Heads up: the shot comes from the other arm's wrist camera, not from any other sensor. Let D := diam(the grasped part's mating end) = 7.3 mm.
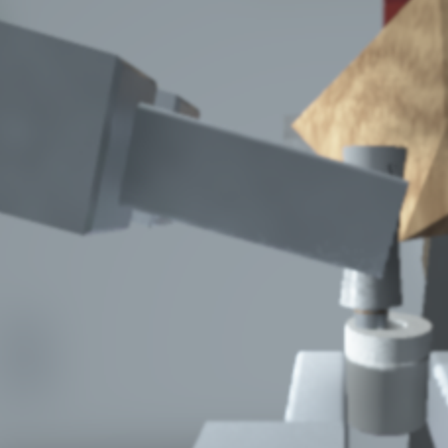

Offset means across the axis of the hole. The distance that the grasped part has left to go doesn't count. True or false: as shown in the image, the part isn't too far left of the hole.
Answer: False
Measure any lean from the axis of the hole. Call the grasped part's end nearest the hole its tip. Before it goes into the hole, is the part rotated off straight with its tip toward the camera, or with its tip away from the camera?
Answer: It's rotated with its tip toward the camera.
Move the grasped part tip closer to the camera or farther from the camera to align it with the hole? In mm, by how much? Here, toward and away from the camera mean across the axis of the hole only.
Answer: farther, 9 mm
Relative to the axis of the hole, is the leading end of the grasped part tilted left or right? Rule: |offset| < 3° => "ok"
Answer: ok
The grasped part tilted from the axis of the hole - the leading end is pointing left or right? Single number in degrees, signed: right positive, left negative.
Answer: 0
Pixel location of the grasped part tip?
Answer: [371, 326]
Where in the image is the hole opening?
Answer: [388, 324]
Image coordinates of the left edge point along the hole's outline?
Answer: [370, 324]
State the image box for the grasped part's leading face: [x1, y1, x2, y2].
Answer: [354, 323, 388, 329]
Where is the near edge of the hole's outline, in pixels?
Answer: [388, 330]
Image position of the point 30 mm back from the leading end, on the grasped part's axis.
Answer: [374, 183]
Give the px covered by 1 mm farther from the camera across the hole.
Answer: 1.3
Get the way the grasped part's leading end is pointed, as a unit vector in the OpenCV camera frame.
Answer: [-0.01, 0.98, 0.22]
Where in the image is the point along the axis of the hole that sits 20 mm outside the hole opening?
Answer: [390, 237]
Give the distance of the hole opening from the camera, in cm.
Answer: 14.7 cm
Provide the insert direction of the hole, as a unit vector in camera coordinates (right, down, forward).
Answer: [0.00, 0.94, 0.33]
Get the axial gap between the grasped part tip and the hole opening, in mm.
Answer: 2 mm
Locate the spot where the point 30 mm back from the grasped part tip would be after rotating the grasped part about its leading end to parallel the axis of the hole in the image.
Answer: [374, 184]
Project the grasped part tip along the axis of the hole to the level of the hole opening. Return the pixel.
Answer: [371, 336]
